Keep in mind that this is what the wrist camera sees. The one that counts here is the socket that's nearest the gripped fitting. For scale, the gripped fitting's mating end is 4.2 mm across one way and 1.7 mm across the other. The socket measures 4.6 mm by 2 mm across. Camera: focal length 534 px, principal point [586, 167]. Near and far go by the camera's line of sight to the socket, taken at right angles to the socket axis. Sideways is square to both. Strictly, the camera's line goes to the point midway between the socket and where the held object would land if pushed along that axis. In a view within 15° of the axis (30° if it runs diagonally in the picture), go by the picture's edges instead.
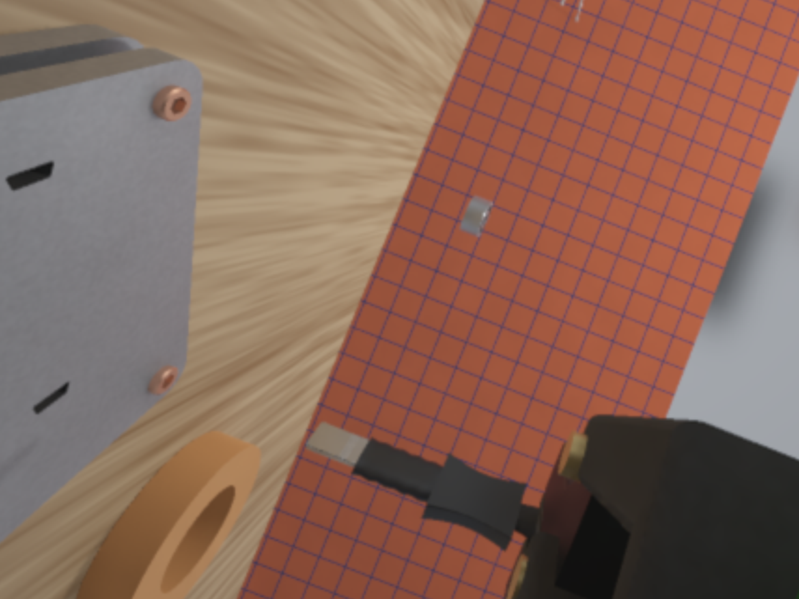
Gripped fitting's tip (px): [313, 435]
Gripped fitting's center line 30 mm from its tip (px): [497, 508]
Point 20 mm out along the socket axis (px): [196, 455]
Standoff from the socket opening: 30.0 mm
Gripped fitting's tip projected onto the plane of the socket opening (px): [128, 363]
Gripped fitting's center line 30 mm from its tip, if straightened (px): [497, 508]
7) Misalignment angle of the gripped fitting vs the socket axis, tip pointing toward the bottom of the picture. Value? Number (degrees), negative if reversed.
-0.1
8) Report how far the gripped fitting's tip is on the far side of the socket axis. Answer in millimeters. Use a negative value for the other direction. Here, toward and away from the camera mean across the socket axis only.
+9.1
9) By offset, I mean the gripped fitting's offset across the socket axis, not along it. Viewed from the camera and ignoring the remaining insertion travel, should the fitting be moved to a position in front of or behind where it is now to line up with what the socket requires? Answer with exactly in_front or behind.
in_front
